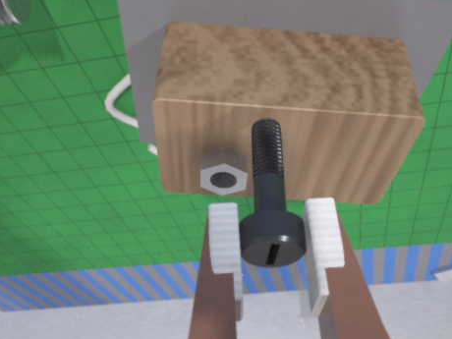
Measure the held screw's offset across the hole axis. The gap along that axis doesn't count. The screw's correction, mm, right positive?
-11.8 mm

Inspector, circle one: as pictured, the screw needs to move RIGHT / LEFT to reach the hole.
Left

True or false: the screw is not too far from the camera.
True

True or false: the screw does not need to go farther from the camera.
False

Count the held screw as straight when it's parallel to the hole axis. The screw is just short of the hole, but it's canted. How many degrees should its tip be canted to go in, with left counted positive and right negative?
-2°
